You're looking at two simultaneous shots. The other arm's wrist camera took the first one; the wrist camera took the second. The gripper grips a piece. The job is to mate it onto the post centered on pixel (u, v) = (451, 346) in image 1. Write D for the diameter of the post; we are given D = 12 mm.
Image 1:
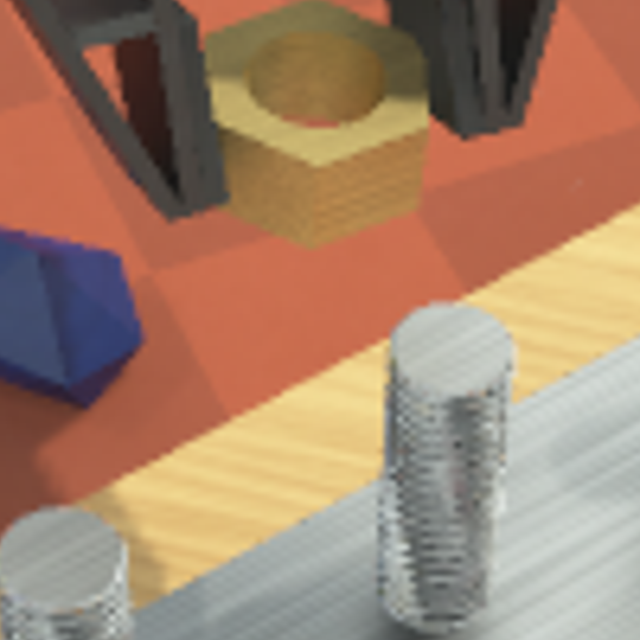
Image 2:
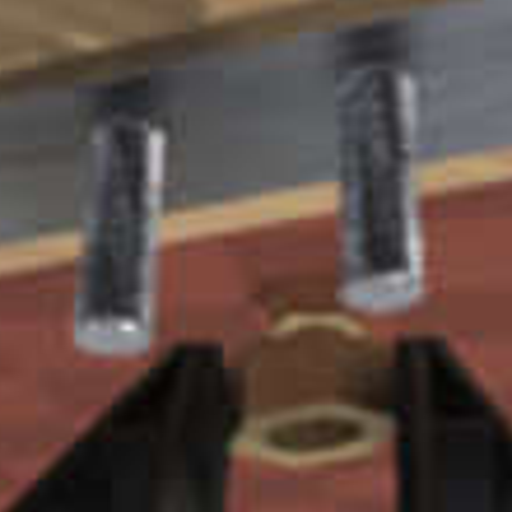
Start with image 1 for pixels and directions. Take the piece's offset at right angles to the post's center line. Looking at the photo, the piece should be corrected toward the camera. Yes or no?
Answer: Yes

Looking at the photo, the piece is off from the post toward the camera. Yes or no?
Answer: No

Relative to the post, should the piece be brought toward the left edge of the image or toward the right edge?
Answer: It should be brought toward the right edge.

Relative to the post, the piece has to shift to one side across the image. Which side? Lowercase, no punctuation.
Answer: right

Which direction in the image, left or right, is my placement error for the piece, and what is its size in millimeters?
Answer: Left, 13.7 mm

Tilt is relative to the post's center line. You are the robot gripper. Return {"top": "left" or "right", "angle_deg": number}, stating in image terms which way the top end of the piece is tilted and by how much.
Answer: {"top": "right", "angle_deg": 3.4}

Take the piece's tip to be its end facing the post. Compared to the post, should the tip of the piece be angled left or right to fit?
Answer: Right.

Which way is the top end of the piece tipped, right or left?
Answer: It's tipped right.
